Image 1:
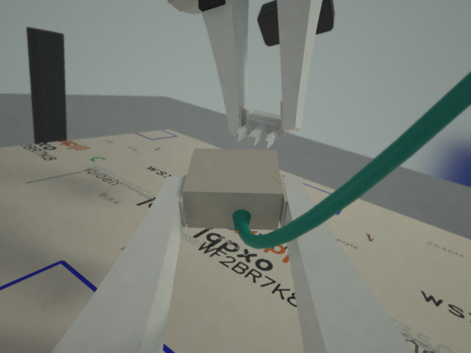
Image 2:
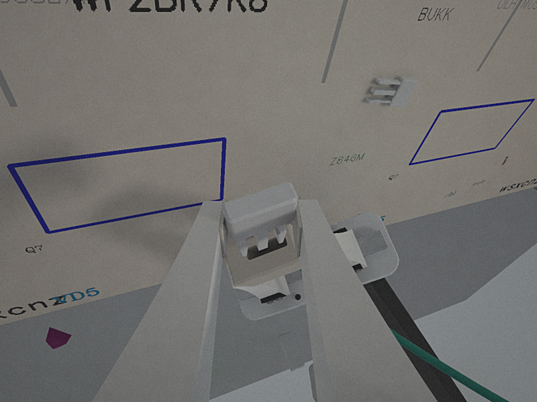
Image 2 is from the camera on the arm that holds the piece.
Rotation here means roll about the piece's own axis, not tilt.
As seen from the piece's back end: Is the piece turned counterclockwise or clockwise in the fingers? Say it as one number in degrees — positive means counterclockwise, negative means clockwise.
20
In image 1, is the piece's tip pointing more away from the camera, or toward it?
toward
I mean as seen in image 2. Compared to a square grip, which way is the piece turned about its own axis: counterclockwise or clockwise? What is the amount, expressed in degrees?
counterclockwise, 20 deg
